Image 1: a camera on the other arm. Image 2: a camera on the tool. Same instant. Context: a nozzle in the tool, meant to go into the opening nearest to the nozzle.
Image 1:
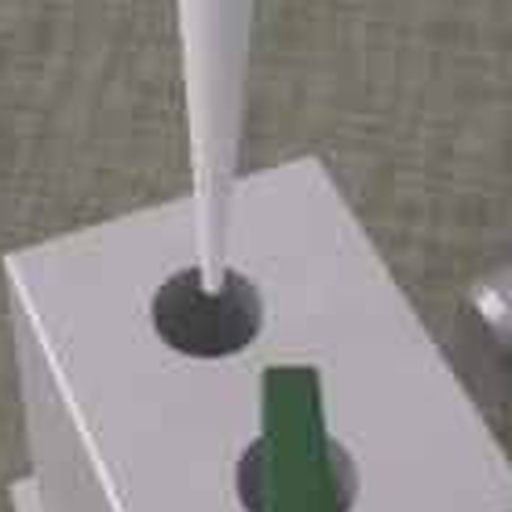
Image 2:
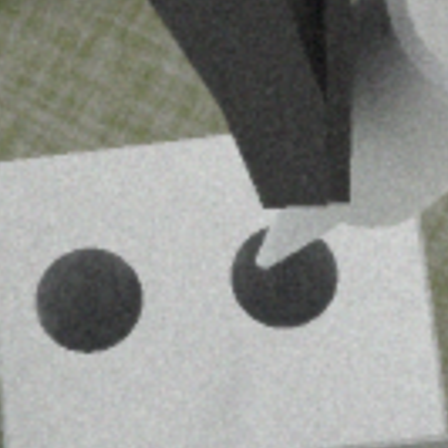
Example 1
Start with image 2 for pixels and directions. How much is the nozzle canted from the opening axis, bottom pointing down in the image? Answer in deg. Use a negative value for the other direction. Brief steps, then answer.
Bottom at (264, 260)
50 mm back along its center line: (357, 154)
If it were straight, that would be at (237, 115)
The difference has a component of 35.0 px down in the image
At about 10.69 px/mm, that's 35.0 / 10.69 = 3.3 mm
Its rear end leans asin(3.3 / 50) = 4° that way, so its bottom points up in the image
=> -4
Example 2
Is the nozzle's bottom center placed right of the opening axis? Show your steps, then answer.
Bottom at (264, 260), opening at (284, 276)
Gap along the axis ≈ 7.0 mm
Pushed straight in, it lands at (267, 275)
Its miss has a component of 16.9 px left
Scale that way ≈ 8.28 px/mm
Offset = 16.9 / 8.28 = 2.0 mm
=> no
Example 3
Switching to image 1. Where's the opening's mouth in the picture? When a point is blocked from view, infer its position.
(207, 310)
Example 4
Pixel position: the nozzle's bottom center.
(212, 287)
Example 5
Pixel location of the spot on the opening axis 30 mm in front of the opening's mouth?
(209, 134)
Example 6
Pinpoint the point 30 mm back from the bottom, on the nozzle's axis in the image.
(215, 58)
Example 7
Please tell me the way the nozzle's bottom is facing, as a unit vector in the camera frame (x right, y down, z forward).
[-0.01, 0.83, 0.56]
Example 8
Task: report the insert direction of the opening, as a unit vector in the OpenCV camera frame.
[-0.01, 0.68, 0.73]
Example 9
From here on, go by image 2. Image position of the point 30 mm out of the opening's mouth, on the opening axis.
(273, 204)
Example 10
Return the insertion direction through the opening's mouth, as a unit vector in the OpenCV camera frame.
[0.01, 0.19, 0.98]
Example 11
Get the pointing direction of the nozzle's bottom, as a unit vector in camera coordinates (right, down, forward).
[-0.20, 0.12, 0.97]
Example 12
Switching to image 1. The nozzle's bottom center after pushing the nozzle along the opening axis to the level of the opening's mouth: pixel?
(211, 325)
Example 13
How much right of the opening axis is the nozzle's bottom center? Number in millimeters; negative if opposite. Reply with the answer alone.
0.5
